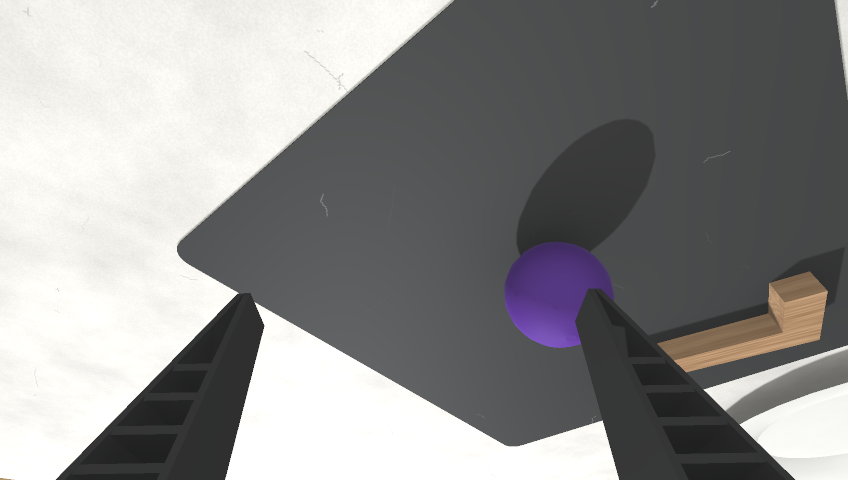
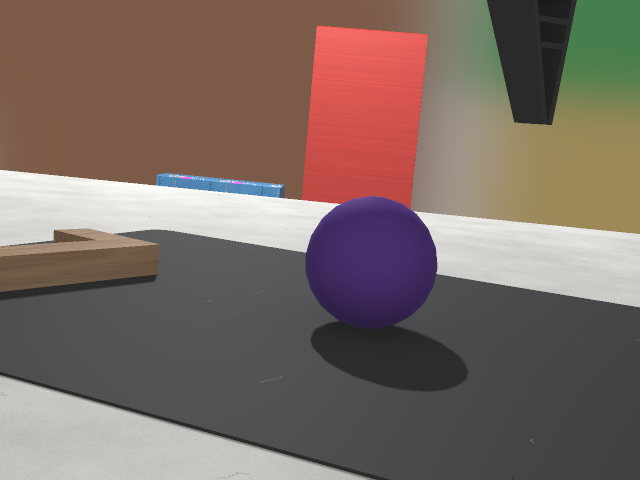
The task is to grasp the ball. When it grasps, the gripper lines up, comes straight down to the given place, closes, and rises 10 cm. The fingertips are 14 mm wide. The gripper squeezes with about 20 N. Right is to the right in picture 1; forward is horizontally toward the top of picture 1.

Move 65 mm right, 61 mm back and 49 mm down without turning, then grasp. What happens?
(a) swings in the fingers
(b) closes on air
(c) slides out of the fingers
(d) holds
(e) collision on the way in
d
